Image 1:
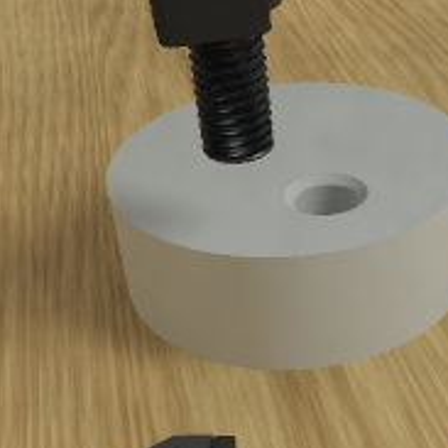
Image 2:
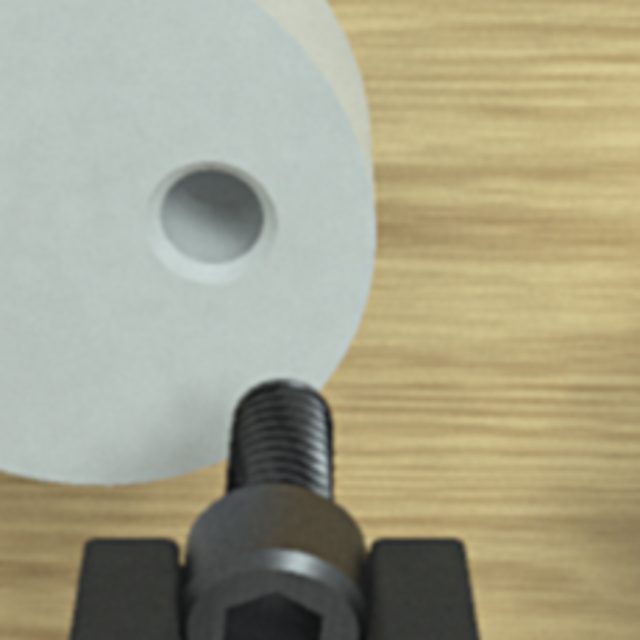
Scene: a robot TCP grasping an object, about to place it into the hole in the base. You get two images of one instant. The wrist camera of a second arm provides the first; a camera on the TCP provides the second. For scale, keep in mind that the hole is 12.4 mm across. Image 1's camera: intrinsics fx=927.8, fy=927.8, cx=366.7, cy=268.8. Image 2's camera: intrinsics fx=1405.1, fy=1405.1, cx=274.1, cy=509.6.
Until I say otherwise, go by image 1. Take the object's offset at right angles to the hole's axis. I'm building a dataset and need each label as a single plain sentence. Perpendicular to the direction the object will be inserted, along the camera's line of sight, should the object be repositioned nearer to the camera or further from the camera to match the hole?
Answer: It should be repositioned further from the camera.

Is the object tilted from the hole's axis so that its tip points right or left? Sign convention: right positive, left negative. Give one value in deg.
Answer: 0

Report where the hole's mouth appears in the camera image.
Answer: (326, 193)

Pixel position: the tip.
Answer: (238, 148)

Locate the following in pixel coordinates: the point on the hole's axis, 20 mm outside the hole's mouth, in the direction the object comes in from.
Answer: (319, 92)

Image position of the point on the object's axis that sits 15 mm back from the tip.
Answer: (228, 61)

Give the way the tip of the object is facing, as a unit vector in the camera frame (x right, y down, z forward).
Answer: [0.03, 0.82, 0.57]

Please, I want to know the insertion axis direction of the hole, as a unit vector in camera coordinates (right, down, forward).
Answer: [0.03, 0.82, 0.57]

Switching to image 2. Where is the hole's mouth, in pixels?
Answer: (211, 224)

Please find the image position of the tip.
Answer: (282, 419)

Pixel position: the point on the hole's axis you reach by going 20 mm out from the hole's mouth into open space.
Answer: (198, 311)

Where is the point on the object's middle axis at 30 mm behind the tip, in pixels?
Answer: (274, 593)

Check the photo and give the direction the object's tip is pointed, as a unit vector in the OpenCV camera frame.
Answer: [0.03, -0.62, 0.78]

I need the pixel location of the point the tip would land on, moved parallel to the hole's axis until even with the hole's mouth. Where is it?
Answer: (286, 343)

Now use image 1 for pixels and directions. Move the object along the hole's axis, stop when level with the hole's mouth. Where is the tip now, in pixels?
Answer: (249, 233)

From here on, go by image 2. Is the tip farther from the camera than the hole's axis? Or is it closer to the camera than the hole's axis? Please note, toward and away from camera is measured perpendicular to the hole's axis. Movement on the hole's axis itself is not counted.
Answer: farther

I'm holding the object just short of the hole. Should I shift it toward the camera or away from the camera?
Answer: I should shift it toward the camera.
